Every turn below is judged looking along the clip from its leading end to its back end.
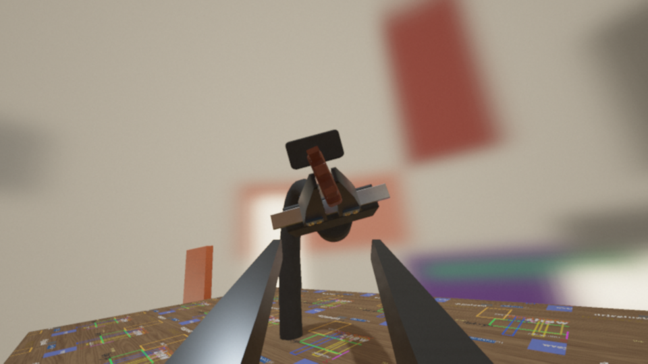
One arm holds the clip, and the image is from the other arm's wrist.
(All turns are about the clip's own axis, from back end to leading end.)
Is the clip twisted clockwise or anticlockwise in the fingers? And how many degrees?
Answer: 8 degrees anticlockwise

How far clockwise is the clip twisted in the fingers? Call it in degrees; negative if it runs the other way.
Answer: -8
